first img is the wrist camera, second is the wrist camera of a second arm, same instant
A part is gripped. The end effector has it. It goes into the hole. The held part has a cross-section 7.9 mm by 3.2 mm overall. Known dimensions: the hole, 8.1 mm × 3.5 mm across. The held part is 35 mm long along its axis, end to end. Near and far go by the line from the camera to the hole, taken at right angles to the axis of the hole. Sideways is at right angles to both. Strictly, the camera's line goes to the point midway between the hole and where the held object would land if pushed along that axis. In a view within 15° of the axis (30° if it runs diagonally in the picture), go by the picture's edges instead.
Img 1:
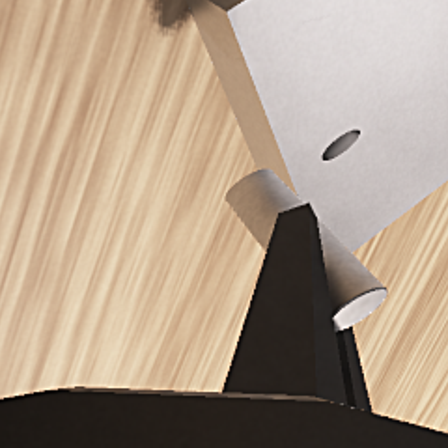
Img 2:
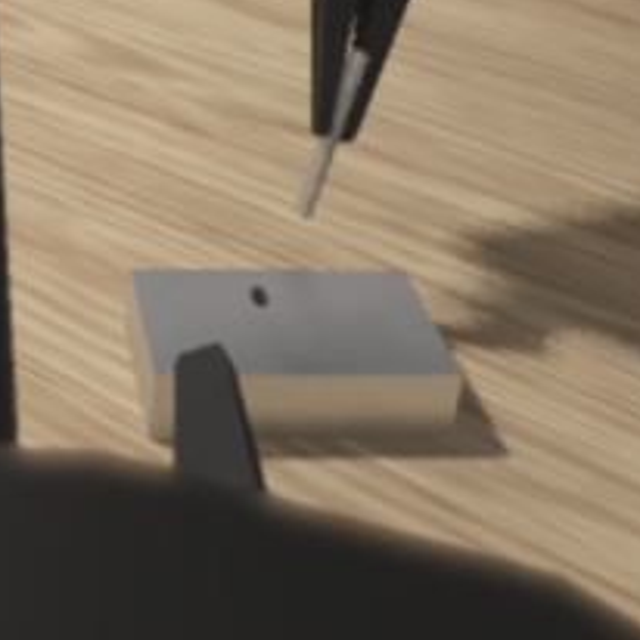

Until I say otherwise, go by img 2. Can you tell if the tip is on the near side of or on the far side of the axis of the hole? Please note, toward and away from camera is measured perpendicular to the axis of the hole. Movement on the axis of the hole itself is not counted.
Far side

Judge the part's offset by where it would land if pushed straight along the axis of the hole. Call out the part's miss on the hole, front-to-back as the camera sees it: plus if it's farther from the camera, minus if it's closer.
+22 mm

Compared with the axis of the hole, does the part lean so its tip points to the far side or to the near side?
Near side

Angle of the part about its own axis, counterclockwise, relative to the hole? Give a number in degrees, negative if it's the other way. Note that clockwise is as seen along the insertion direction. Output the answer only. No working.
2

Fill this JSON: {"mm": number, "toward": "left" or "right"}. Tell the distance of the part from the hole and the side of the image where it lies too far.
{"mm": 6, "toward": "right"}

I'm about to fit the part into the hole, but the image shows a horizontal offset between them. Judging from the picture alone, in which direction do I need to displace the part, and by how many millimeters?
Left, 6 mm.

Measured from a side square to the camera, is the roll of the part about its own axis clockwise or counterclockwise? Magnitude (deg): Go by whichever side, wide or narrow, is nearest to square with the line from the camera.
Can't tell exactly from this view: somewhere between 7° counterclockwise and 43° counterclockwise. I'd look again from closer, or from another side.
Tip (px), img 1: [248, 185]
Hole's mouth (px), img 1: [341, 145]
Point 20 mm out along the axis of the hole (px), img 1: [422, 204]
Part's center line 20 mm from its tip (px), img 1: [302, 246]
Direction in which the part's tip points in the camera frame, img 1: [-0.38, -0.43, 0.82]
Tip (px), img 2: [302, 213]
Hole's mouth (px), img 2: [259, 296]
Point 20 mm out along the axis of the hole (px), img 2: [271, 206]
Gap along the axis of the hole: 0.008 m
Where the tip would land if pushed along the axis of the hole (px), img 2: [297, 246]
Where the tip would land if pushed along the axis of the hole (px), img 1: [220, 159]
